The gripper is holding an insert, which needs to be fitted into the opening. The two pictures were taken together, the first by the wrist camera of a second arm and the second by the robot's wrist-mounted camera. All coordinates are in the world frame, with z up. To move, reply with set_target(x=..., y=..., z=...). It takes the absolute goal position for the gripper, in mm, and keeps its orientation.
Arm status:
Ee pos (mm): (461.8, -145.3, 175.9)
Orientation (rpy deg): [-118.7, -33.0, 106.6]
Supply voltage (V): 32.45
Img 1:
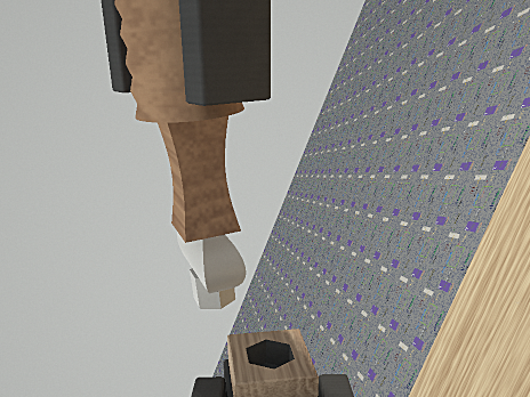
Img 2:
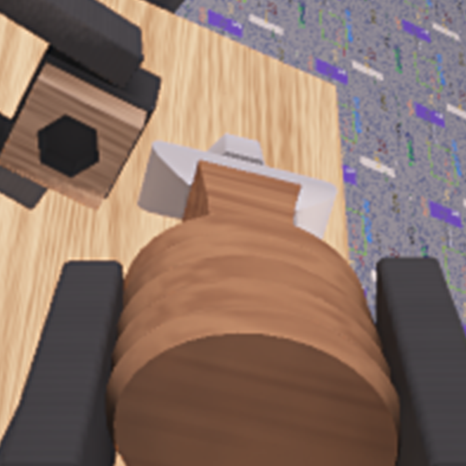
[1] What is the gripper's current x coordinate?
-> 461.8 mm
